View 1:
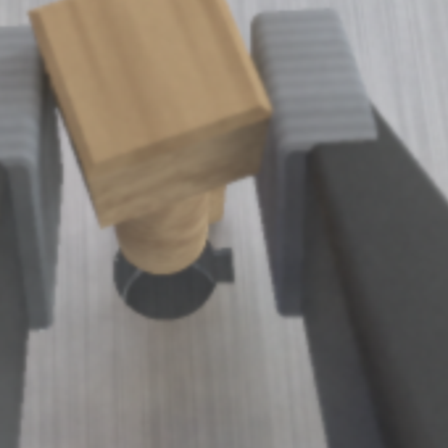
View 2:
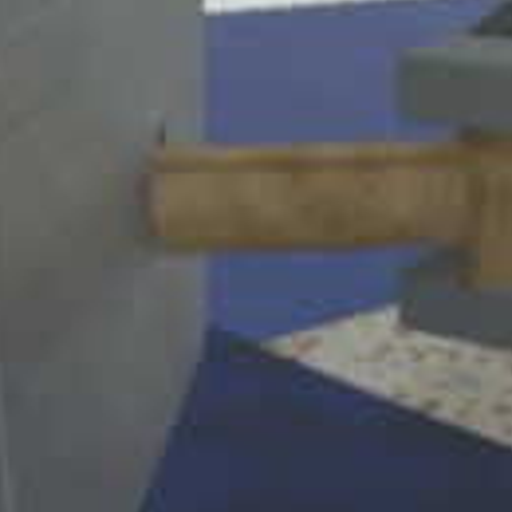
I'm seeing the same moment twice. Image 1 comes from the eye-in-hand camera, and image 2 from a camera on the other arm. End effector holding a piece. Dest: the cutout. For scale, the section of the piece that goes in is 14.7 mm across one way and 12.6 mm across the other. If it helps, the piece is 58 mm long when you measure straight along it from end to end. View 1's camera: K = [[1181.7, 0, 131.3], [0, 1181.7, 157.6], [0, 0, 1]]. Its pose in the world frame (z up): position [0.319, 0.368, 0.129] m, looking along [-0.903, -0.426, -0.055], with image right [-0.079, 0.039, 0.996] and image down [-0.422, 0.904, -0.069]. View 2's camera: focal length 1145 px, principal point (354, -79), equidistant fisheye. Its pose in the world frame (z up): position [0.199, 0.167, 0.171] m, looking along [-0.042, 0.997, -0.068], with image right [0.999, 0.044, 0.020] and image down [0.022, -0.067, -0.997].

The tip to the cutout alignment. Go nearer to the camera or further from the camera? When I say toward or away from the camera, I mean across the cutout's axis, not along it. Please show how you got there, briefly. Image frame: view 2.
View 2: tip at (159, 205), cutout at (161, 191)
View 1: tip at (161, 229), cutout at (165, 269)
Let g be the gap along the axis, d the offset away from view 2's camera, and s the offset downward in view 2
s ≈ 2.0 mm
In view 2 it looks -0.2 mm out along the axis: 0.98 g + 0.2 d = -0.2
In view 1 it looks 5.5 mm out along the axis: 0.34 g - 0.86 d + 0.38 s = 5.5
Solving: g = 0.9 mm, d = -5.2 mm
Final answer: further
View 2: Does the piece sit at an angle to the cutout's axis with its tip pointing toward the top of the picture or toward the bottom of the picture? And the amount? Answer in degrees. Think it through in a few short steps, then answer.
Tip at (159, 205)
30 mm back along its center line: (387, 201)
If it were straight, that would be at (388, 215)
The difference has a component of 14.2 px toward the top of the picture
At about 7.6 px/mm, that's 14.2 / 7.6 = 1.9 mm
Its rear end leans asin(1.9 / 30) = 4° that way, so its tip points toward the bottom of the picture
Final answer: down, 4 deg
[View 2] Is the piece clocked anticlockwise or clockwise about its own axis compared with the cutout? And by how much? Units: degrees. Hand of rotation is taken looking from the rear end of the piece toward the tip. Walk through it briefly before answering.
Across its tip, its midline runs from (155, 159) to (163, 250)
Matched to the cutout, that would run from (156, 152) to (162, 257)
So it's rolled about 17° anticlockwise
Final answer: anticlockwise, 17 deg
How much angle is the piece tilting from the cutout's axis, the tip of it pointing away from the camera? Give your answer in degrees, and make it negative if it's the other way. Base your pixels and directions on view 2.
-5
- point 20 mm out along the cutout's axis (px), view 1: (156, 213)
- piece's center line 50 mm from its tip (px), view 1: (150, 92)
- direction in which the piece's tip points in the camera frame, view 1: [0.04, 0.32, 0.95]
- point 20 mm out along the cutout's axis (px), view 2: (308, 198)
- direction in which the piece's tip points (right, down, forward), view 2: [-1.00, 0.01, -0.06]
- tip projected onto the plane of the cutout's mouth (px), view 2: (153, 205)
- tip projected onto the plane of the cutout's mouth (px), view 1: (161, 231)
